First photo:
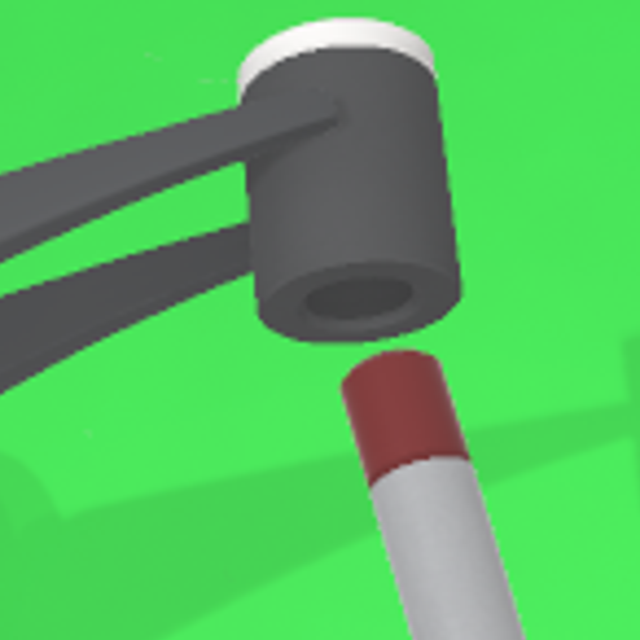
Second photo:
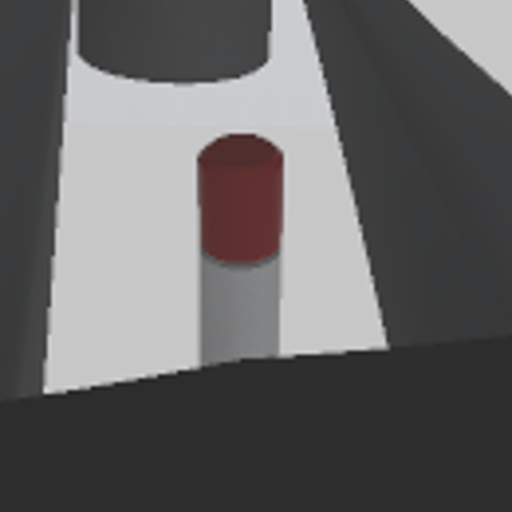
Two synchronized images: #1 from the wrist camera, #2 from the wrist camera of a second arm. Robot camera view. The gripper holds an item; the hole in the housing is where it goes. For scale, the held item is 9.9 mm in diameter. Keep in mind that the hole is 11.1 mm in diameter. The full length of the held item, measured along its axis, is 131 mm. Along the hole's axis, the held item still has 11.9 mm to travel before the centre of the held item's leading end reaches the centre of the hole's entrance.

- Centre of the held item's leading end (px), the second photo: (240, 150)

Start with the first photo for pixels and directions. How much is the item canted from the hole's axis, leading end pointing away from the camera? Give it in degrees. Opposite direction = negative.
5

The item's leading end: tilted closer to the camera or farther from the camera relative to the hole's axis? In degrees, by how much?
Farther, 5°

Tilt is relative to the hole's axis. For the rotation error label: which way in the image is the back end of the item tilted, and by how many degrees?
Right, 9°

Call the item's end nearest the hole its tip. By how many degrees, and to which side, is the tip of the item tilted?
9° to the left

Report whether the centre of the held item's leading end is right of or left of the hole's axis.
Right

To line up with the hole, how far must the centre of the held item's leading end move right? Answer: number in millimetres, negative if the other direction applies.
-2.0
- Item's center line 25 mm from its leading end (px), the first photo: (454, 591)
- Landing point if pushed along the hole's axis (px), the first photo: (376, 266)
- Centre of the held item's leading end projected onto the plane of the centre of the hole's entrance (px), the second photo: (246, 49)

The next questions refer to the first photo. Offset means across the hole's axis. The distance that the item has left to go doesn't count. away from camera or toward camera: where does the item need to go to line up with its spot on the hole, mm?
away from camera, 8.6 mm

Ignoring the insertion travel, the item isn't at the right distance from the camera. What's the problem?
It's too close to the camera.
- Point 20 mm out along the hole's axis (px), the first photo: (378, 474)
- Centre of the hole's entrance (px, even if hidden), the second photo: (172, 55)
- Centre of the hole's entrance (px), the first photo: (360, 305)
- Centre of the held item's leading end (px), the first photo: (388, 369)

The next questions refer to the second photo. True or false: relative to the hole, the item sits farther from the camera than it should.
True

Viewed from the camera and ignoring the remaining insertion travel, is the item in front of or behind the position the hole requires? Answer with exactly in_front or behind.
behind
